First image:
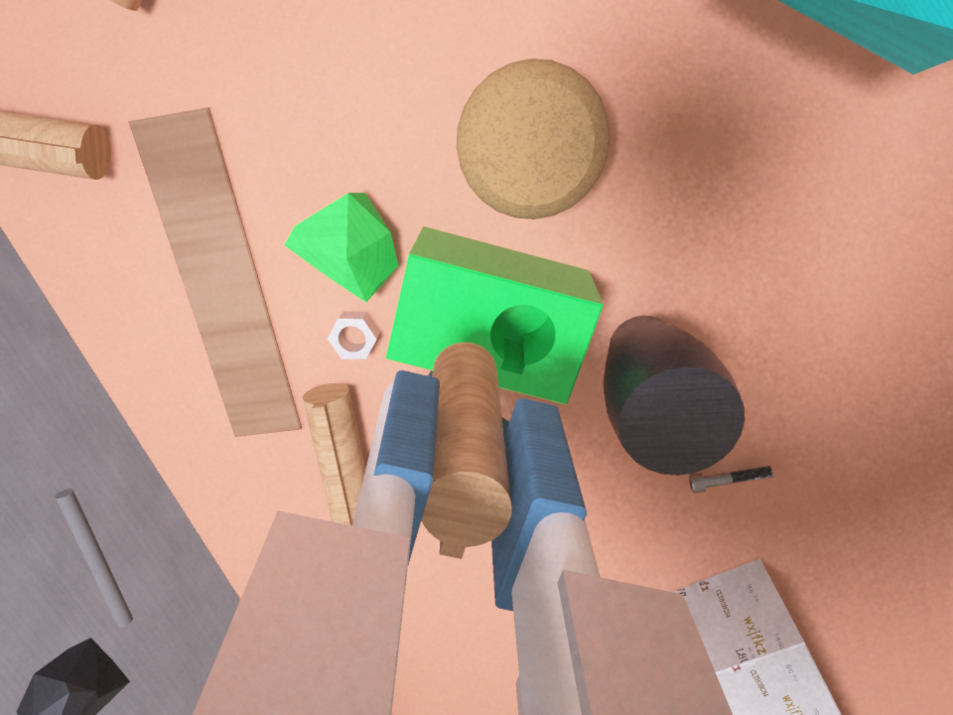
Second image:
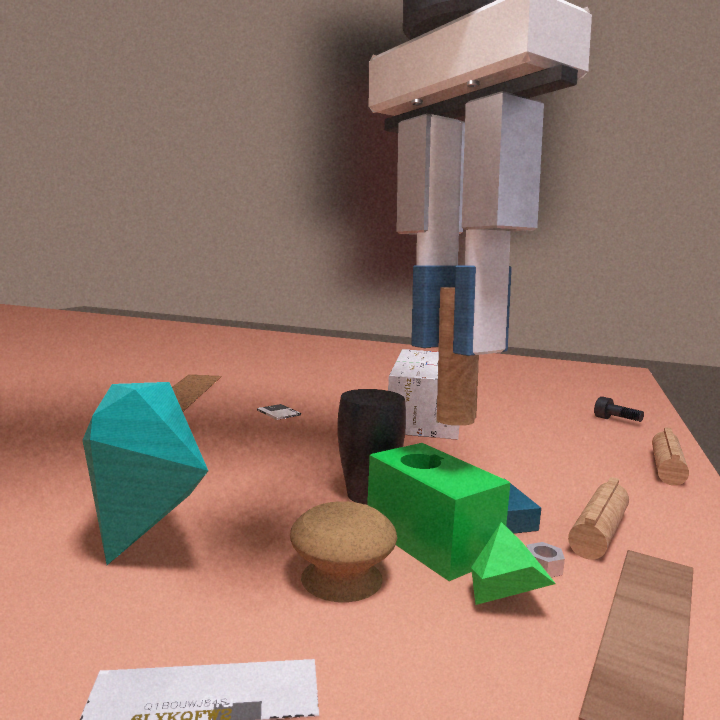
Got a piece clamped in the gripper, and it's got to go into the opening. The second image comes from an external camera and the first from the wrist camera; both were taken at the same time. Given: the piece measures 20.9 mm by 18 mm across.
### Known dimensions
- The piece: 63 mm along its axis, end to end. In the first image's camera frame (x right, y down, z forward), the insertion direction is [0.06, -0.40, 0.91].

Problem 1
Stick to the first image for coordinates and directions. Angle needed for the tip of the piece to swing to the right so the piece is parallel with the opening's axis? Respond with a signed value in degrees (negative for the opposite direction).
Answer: 3.2
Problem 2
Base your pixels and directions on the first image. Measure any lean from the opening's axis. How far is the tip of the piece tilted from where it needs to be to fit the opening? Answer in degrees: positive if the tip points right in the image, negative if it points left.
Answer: -3.2°
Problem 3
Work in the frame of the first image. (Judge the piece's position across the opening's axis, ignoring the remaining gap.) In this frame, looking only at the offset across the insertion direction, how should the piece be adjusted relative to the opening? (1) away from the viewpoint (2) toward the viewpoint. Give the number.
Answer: 2
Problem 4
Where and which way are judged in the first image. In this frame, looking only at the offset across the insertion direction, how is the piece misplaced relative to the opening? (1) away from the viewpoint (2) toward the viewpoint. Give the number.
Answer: 1
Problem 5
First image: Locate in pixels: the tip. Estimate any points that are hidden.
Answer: (464, 371)
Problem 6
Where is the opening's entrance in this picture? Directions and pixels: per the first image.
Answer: (522, 335)
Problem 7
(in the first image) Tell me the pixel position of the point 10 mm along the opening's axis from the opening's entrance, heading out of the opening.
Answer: (523, 347)
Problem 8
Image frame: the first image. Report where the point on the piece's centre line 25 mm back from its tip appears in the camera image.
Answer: (465, 415)
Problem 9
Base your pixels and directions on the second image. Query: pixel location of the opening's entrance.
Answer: (420, 461)
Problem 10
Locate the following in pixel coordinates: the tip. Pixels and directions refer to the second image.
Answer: (455, 420)
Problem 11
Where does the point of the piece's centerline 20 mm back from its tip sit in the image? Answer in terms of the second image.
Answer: (456, 379)
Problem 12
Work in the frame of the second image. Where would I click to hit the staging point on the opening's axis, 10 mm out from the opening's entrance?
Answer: (422, 442)
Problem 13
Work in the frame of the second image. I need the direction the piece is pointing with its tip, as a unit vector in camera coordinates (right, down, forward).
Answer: [-0.01, 0.99, 0.16]
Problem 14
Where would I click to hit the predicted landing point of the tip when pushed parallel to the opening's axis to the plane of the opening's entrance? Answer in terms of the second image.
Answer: (451, 469)
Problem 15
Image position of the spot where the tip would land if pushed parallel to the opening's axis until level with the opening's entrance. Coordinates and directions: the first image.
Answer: (469, 339)
